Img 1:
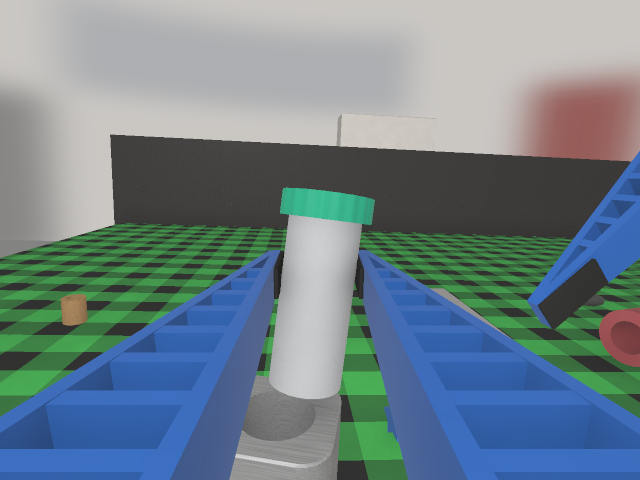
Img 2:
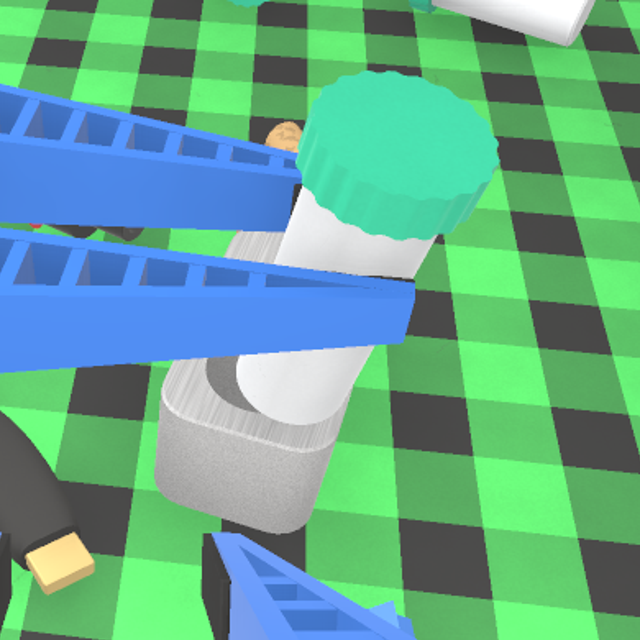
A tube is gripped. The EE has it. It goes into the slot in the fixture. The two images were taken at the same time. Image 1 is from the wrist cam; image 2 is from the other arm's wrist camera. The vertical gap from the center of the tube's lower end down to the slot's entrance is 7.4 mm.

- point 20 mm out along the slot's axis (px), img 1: (278, 358)
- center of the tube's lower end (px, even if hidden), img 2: (289, 381)
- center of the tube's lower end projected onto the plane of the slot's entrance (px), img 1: (303, 402)
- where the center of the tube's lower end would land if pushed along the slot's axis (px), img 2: (284, 403)
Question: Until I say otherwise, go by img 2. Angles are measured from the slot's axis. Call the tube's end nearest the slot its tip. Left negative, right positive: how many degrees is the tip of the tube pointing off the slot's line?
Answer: -7.1°
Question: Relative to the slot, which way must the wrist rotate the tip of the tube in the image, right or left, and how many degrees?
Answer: Right, 7.1 degrees
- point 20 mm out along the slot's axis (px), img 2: (273, 309)
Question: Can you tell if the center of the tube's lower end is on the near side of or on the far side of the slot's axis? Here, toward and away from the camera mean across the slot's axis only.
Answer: near side
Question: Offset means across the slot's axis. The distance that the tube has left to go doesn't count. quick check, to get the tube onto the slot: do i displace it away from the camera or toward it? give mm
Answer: away from the camera, 8.5 mm
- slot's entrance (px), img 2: (260, 371)
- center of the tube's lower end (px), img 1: (304, 383)
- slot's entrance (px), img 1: (276, 413)
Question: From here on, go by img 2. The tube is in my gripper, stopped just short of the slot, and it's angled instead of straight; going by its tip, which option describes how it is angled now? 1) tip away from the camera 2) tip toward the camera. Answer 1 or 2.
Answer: 1
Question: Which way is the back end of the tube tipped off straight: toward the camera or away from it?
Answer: The back end is tipped toward the camera.
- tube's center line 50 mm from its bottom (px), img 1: (322, 244)
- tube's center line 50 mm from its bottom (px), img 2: (367, 213)
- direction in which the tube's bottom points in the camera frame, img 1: [-0.13, 0.99, 0.05]
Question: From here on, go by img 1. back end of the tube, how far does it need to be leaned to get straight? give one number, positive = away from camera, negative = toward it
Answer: -6.5°
